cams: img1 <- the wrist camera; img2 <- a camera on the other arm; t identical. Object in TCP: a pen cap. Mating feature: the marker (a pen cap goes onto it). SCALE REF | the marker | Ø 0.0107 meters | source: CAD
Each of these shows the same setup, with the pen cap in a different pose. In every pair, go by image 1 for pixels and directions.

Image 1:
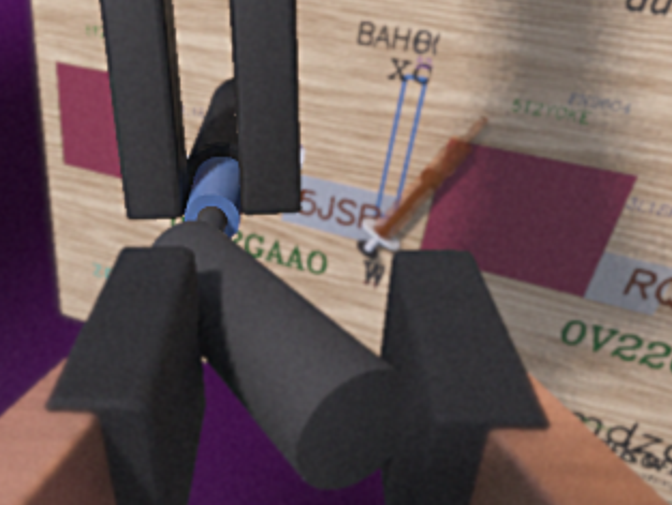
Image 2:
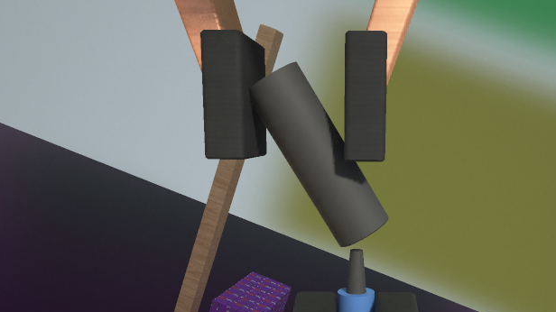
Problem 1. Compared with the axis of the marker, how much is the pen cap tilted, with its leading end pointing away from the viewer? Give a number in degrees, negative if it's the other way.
13
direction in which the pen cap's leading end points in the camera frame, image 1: [-0.44, -0.44, 0.78]

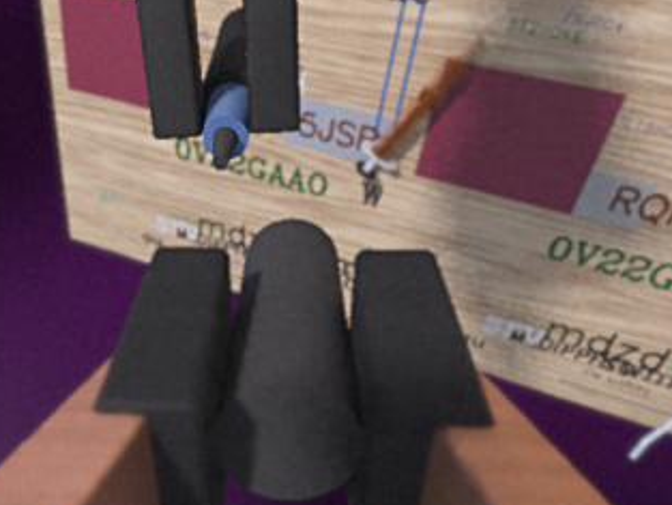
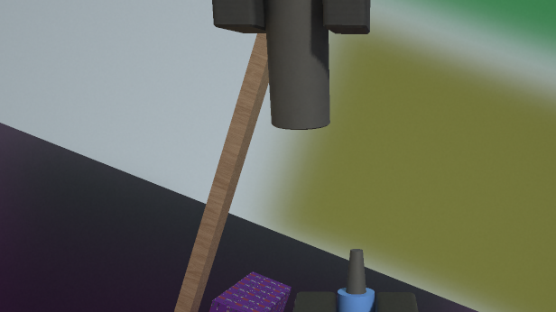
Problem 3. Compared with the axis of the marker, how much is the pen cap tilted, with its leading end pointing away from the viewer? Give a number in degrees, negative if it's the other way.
12
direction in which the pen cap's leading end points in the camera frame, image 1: [0.09, -0.47, 0.88]

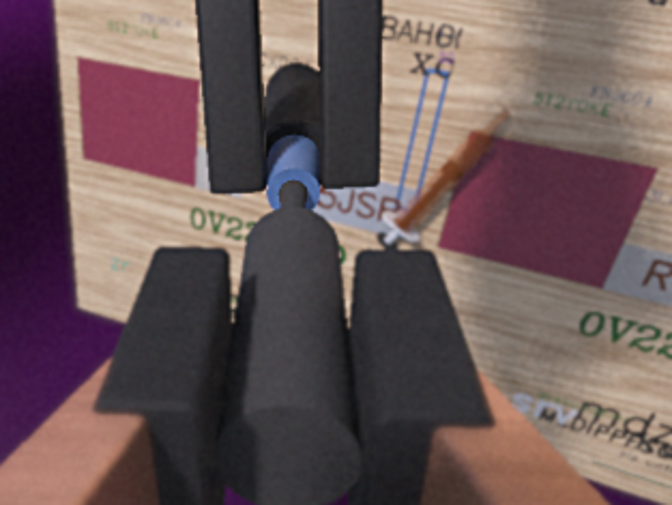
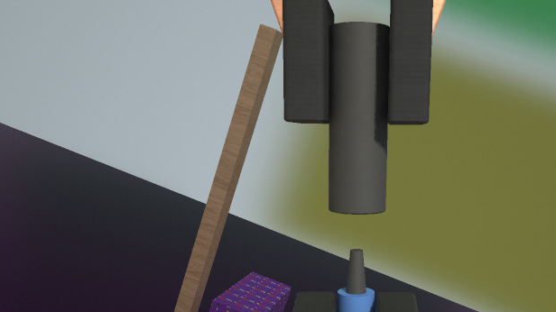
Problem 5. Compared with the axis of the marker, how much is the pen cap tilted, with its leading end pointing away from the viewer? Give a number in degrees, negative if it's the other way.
0
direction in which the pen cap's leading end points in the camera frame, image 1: [0.09, -0.56, 0.82]

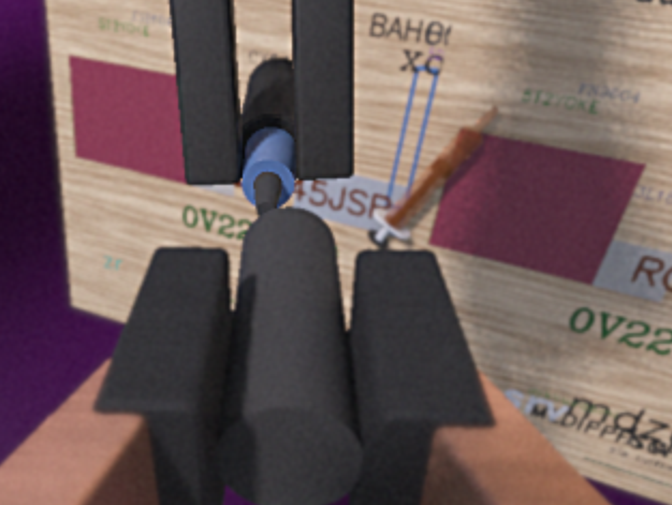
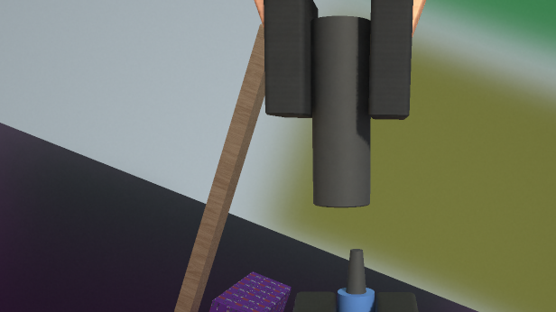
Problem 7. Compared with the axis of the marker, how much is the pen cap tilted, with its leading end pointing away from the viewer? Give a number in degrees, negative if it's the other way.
0
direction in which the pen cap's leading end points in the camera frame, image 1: [0.08, -0.56, 0.82]

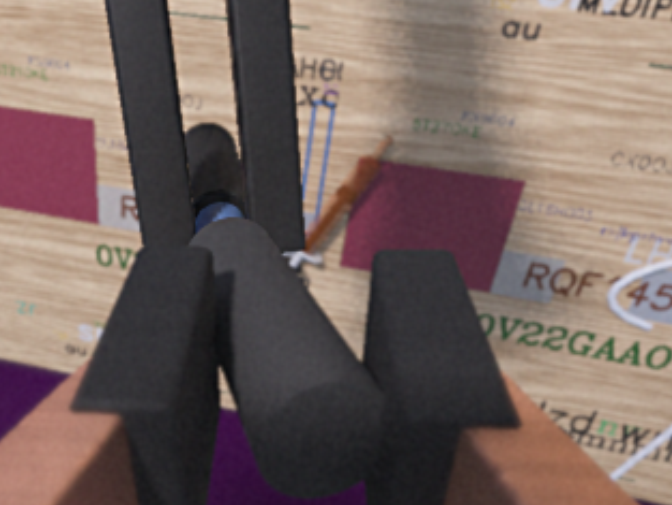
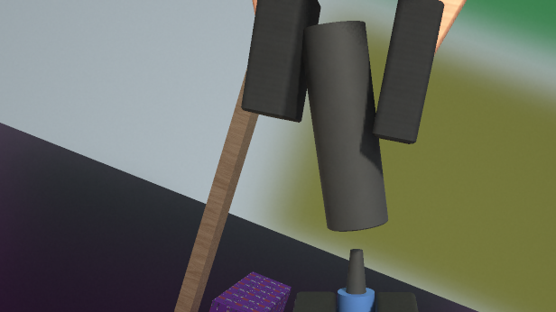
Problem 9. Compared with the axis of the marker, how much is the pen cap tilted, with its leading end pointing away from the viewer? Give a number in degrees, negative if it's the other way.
2
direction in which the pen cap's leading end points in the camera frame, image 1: [-0.22, -0.48, 0.85]

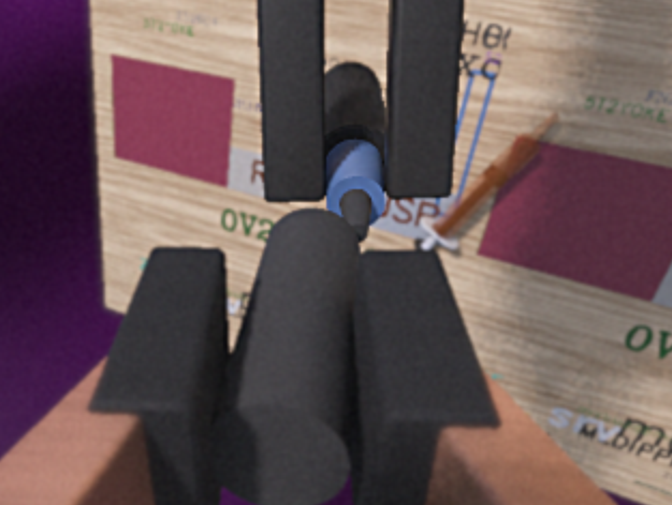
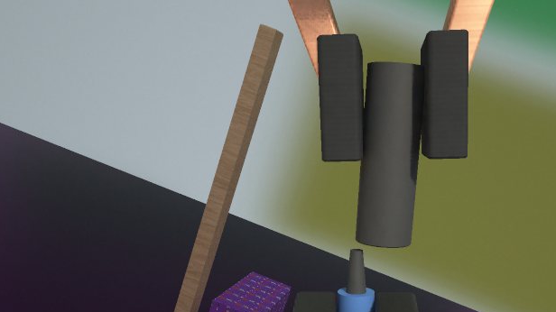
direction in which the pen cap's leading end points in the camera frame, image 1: [0.19, -0.55, 0.81]
